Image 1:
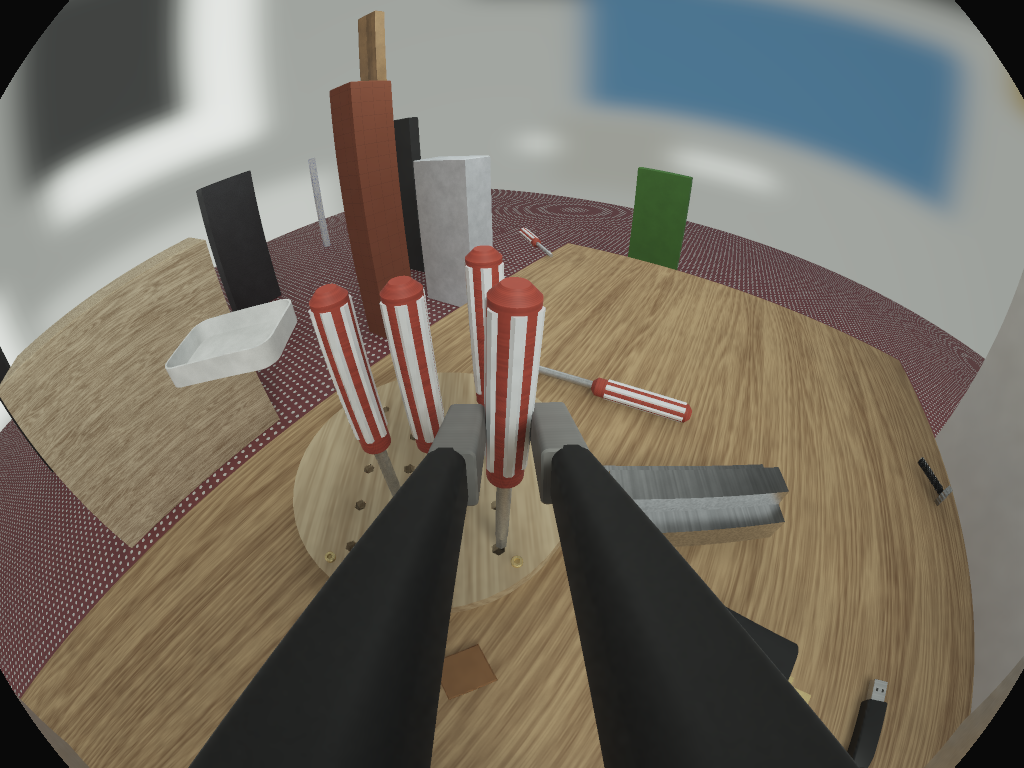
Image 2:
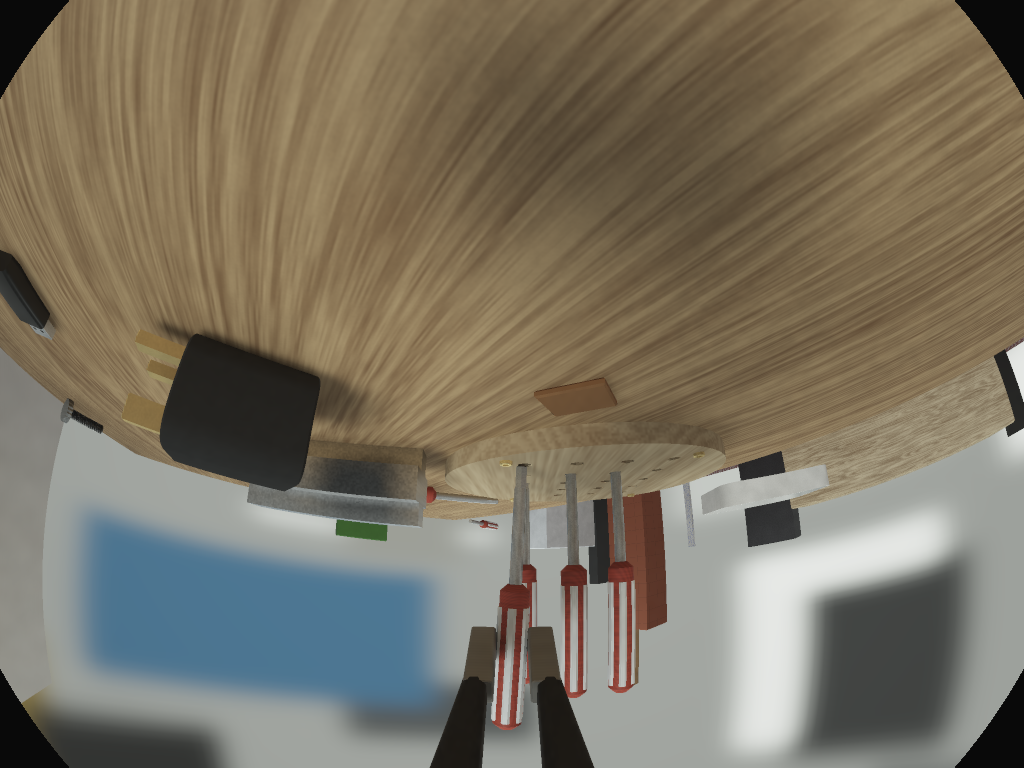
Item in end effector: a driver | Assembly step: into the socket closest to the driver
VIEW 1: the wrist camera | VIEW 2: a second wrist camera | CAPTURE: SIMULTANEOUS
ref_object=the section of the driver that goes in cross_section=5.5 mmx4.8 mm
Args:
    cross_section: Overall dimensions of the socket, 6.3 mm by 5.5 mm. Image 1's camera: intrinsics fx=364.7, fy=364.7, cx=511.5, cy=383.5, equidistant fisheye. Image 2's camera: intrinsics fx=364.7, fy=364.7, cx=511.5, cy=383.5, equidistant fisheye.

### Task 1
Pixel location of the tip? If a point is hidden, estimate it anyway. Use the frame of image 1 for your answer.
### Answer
(501, 544)
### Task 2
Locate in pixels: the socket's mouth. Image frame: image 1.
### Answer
(498, 548)
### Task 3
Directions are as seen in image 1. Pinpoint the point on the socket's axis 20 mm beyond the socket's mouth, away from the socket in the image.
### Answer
(496, 528)
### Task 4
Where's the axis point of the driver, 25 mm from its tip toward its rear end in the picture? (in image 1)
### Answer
(502, 517)
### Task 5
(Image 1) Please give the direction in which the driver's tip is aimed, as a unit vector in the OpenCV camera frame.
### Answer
[-0.05, 0.77, 0.63]
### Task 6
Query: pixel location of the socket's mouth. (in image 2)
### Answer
(524, 465)
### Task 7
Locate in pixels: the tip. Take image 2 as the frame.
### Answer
(521, 466)
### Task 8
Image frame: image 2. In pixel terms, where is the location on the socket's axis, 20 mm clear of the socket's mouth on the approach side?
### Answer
(525, 510)
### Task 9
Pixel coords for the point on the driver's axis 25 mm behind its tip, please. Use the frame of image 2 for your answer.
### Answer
(518, 522)
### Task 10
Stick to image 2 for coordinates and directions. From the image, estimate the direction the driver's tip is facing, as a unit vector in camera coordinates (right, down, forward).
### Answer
[0.05, -0.90, 0.43]
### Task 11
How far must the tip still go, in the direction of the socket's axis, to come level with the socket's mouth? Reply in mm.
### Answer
0.3 mm
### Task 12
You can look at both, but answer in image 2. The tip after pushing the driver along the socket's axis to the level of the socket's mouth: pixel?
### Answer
(521, 466)
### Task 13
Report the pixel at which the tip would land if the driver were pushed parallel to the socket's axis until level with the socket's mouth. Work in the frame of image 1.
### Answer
(501, 544)
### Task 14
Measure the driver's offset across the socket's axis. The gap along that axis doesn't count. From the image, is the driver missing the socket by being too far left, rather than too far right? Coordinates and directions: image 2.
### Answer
Yes
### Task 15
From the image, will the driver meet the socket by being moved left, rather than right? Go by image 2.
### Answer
No
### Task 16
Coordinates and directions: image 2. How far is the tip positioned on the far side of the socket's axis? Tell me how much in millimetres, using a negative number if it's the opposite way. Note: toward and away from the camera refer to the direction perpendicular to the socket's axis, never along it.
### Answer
2.3
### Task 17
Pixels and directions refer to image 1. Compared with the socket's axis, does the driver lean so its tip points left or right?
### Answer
Left
